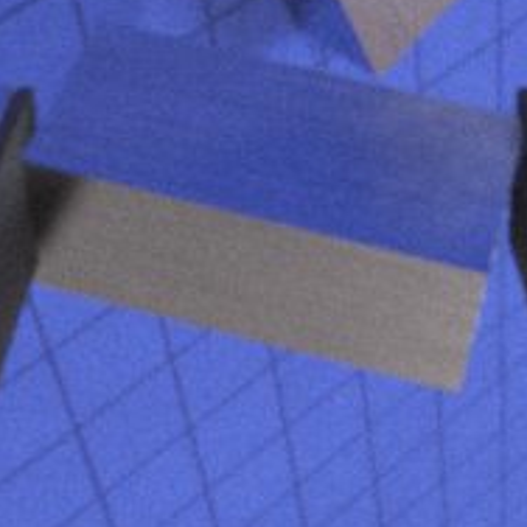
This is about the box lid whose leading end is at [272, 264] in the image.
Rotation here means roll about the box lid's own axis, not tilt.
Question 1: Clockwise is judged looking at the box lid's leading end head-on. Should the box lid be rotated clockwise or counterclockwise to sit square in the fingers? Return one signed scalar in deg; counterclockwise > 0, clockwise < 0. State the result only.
-16.2

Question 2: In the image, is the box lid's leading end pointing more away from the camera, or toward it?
Away
